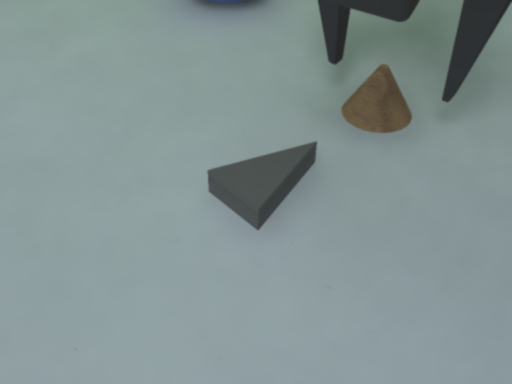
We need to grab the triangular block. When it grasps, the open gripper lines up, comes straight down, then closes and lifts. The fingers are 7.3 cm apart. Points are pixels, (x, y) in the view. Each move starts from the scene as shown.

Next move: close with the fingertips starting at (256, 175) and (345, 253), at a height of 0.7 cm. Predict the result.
A finger hits the triangular block on the way in.

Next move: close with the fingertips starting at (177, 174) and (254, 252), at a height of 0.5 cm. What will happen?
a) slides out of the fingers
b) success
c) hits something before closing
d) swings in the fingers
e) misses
e

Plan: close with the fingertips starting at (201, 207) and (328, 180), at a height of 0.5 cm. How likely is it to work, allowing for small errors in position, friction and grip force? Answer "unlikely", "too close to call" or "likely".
too close to call

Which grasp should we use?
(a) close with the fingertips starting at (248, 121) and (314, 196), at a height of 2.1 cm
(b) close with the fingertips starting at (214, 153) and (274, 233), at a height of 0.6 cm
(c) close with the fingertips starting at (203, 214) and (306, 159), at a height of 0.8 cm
(b)
